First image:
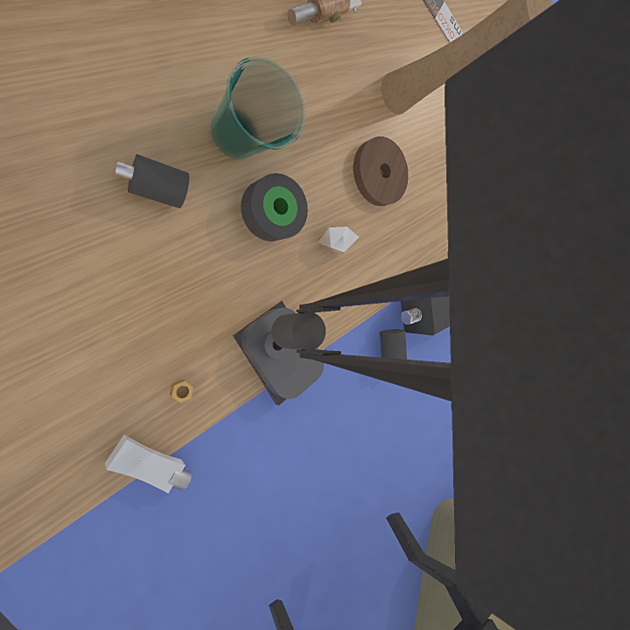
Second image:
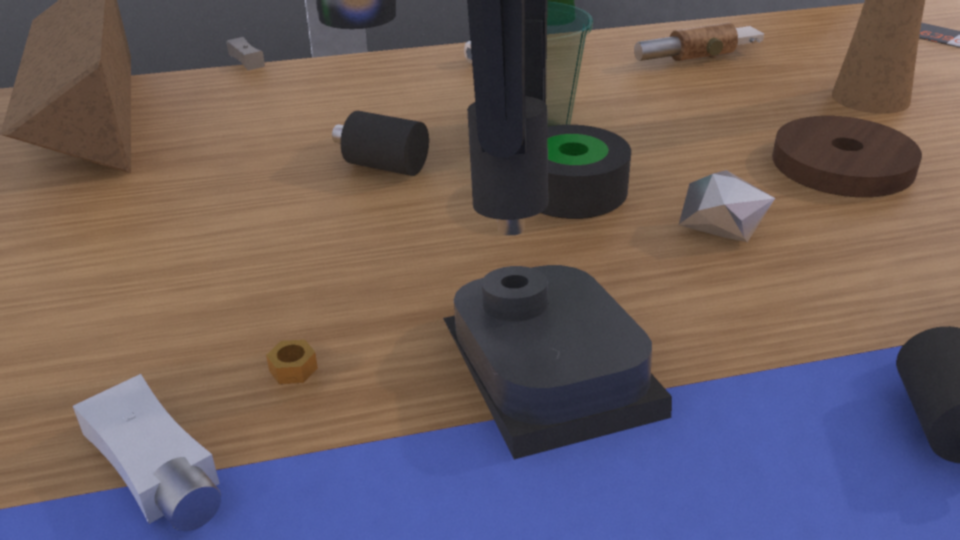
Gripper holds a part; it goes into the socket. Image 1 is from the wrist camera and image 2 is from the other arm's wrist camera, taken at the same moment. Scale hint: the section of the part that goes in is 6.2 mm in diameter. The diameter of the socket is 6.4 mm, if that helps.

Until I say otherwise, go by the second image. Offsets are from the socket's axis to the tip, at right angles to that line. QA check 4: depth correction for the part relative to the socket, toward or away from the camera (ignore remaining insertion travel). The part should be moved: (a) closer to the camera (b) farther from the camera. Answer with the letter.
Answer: a
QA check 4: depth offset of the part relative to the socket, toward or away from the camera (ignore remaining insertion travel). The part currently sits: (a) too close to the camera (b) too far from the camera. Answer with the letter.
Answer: b
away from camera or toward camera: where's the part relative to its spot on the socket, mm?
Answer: away from camera, 7.5 mm
